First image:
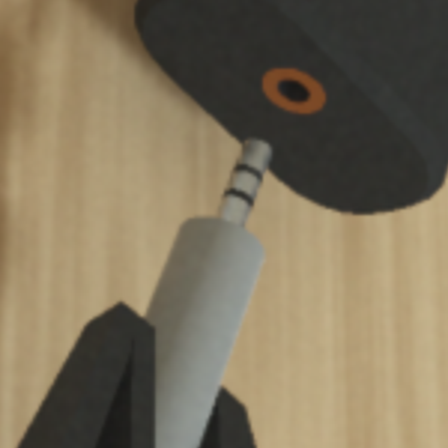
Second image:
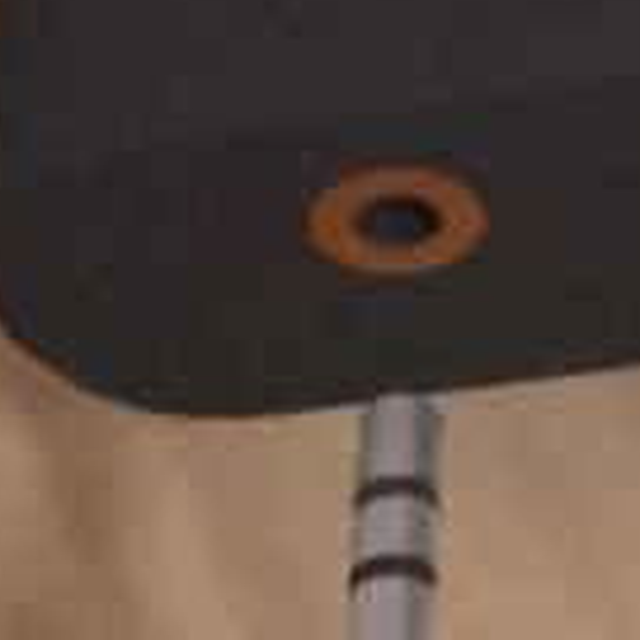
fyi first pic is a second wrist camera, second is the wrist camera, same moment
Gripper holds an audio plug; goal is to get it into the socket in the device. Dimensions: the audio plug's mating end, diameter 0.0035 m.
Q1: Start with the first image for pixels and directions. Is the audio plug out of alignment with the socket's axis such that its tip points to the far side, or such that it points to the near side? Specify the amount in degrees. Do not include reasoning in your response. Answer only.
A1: 1° to the far side
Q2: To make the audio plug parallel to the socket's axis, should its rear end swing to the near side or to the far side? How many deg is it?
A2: 1° to the far side
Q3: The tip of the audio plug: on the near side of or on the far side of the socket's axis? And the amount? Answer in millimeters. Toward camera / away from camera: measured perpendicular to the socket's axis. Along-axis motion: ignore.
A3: 2 mm to the far side
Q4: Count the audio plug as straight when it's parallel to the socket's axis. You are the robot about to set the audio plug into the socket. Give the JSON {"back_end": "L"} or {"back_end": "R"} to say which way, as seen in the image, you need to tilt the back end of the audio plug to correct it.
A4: {"back_end": "L"}
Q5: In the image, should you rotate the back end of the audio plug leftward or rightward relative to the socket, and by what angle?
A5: Leftward, 2°
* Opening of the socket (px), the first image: [293, 90]
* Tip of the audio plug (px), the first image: [258, 145]
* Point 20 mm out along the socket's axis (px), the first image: [235, 228]
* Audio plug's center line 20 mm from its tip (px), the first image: [204, 290]
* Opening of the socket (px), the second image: [397, 221]
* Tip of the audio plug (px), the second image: [400, 408]
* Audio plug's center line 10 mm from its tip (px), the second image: [390, 631]
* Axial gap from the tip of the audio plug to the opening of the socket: 8 mm
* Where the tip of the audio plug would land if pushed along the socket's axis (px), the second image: [409, 250]
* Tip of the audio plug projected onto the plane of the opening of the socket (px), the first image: [279, 96]
